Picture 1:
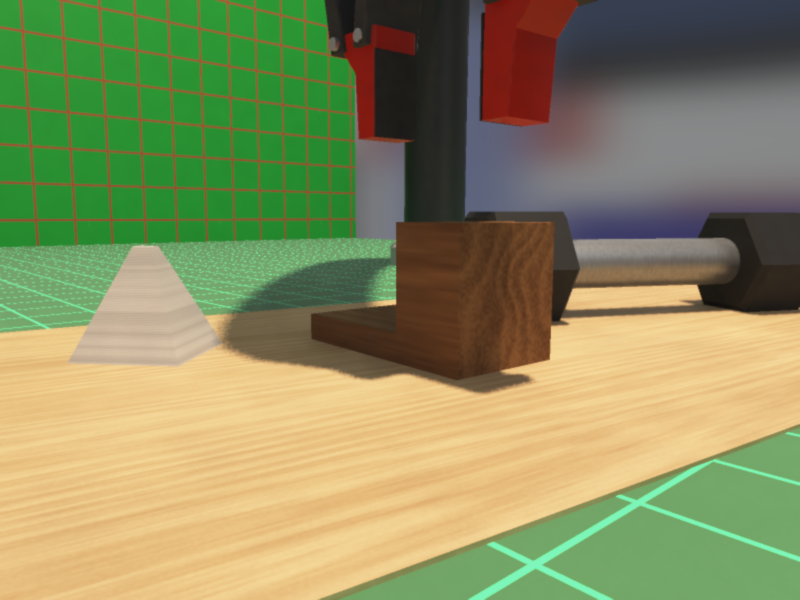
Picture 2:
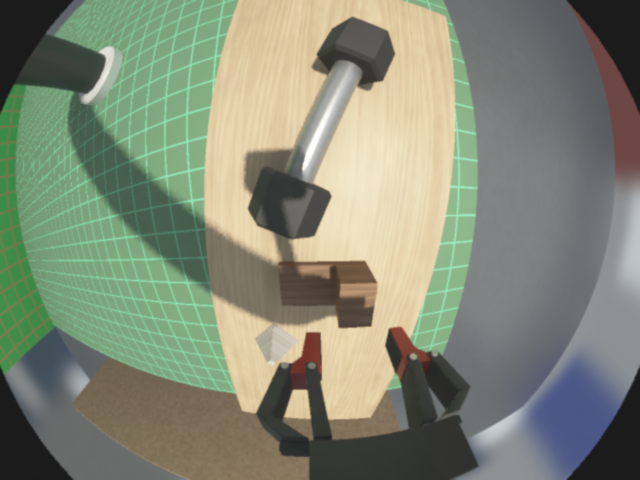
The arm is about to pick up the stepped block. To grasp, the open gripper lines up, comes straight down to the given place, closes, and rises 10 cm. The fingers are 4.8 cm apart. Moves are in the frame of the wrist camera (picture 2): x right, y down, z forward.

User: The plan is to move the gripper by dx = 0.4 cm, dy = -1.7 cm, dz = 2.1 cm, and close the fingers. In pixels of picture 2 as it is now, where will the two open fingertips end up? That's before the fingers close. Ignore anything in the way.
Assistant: (326, 310) and (385, 307)

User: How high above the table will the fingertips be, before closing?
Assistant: 5.0 cm

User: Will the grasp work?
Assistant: No.

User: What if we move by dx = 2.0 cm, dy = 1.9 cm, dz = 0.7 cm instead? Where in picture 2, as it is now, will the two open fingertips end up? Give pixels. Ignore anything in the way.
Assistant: (347, 357) and (405, 351)

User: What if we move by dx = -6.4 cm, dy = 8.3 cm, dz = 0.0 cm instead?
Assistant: (248, 413) and (301, 417)

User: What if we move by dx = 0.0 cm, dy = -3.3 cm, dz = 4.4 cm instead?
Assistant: (320, 284) and (374, 282)

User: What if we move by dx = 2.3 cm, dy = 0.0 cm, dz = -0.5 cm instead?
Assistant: (353, 343) and (417, 336)
